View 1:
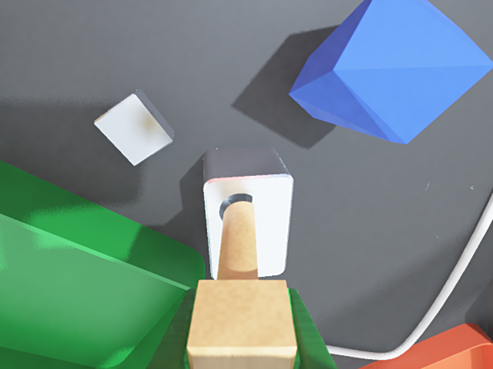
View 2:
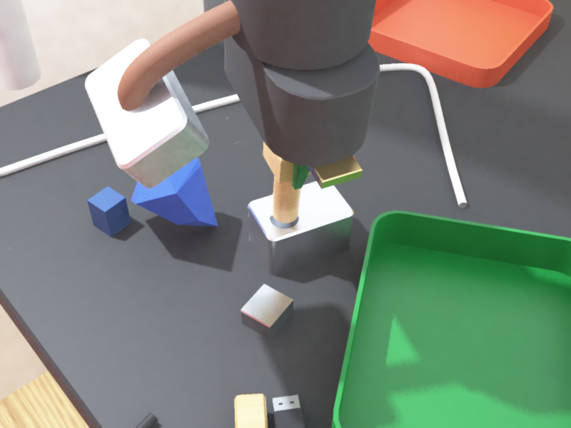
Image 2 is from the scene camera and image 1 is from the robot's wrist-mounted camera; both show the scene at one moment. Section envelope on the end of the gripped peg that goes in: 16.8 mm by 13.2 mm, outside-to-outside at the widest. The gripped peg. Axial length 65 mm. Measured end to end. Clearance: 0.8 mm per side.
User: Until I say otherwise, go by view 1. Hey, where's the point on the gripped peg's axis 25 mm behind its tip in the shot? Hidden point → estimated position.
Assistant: (242, 257)
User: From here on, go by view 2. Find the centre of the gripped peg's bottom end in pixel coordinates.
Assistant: (285, 213)
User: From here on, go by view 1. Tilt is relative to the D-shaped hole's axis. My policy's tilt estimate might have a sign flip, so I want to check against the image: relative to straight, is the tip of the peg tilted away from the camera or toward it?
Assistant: The tip is tilted away from the camera.
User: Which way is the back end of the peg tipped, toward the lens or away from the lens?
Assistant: Toward the lens
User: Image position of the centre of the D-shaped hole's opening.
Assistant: (239, 210)
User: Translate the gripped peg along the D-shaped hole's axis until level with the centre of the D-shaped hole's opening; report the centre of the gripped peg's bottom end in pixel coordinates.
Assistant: (241, 212)
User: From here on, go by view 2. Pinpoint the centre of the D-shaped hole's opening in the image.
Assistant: (284, 218)
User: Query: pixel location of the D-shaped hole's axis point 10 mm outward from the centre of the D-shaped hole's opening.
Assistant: (284, 206)
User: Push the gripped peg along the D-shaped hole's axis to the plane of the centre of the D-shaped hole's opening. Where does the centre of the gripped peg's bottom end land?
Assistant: (285, 216)
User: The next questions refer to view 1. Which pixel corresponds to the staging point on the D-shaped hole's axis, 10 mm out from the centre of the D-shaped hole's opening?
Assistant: (242, 224)
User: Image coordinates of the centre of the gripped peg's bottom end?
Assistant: (242, 216)
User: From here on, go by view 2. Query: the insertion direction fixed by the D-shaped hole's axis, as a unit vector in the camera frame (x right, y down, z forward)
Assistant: [-0.01, 0.71, 0.70]
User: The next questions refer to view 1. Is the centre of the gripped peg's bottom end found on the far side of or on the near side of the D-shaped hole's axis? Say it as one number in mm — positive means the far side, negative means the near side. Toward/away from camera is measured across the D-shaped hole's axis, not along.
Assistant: 1
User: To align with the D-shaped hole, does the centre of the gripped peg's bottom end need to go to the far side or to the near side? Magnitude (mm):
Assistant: 1 mm to the near side
